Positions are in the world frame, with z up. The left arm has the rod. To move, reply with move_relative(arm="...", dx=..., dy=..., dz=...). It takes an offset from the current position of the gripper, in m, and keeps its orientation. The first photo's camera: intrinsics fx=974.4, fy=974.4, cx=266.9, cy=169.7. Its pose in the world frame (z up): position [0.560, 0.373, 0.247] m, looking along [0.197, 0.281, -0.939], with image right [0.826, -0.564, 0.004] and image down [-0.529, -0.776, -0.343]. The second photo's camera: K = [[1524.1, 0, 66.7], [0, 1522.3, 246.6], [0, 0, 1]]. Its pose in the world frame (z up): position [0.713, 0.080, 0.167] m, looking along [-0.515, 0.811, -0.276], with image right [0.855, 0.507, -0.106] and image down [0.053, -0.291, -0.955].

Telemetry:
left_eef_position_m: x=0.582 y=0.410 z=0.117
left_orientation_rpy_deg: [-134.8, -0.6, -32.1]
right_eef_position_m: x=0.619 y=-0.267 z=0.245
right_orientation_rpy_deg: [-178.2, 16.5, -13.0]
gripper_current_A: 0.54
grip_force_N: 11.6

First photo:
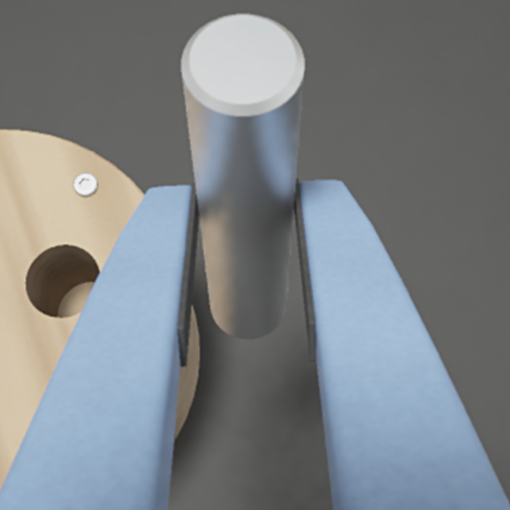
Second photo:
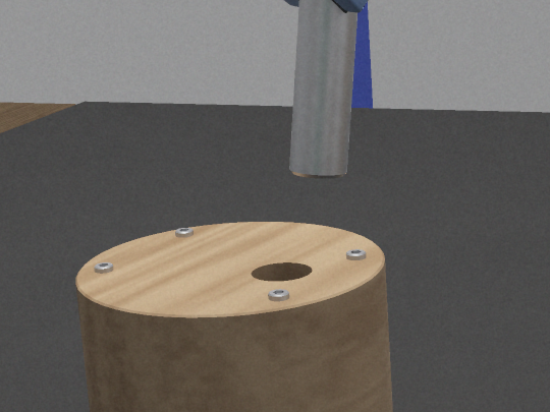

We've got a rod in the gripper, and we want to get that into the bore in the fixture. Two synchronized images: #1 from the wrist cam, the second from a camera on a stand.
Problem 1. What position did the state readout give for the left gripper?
x=0.582 y=0.410 z=0.117

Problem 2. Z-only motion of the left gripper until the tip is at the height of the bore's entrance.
move_relative(arm="left", dx=0.000, dy=0.000, dz=-0.036)
